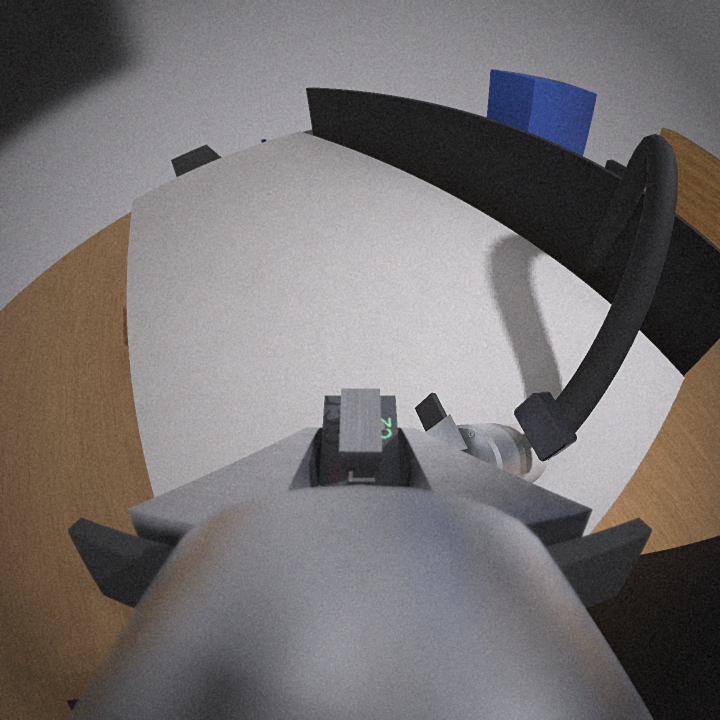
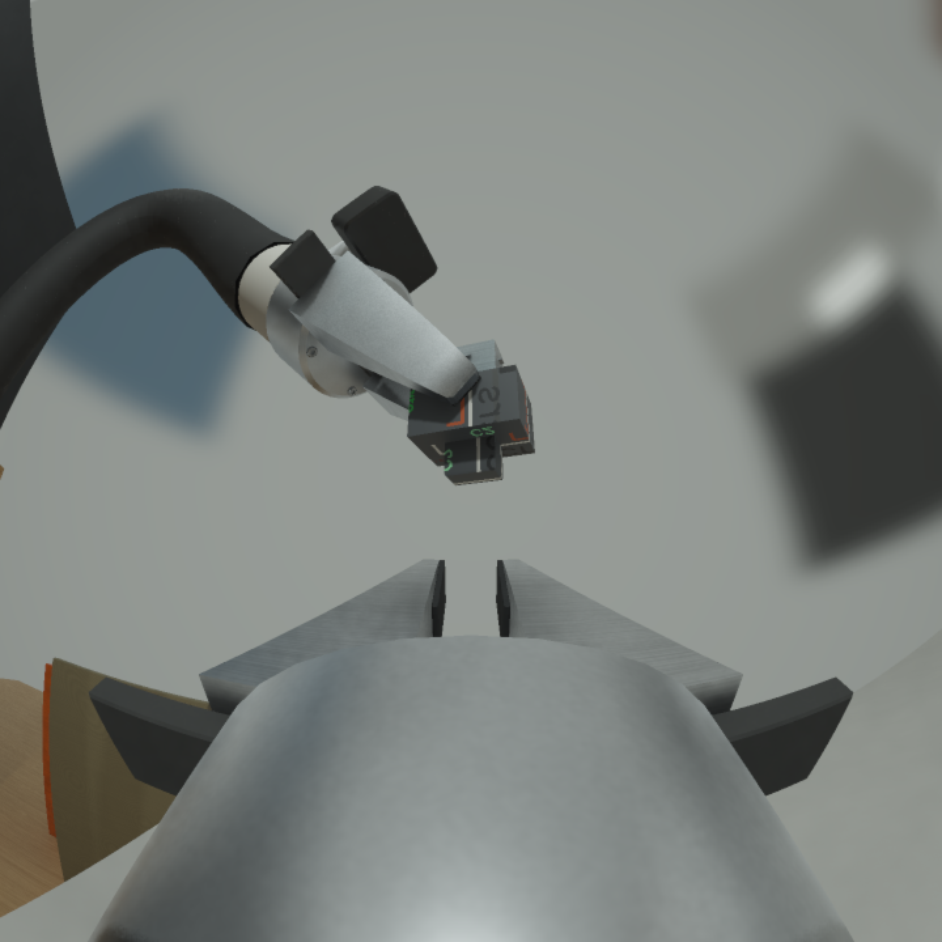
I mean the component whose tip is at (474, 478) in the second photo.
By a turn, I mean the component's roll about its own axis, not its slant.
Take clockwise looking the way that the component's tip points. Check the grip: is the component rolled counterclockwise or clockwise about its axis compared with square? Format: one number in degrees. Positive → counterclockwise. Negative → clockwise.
0
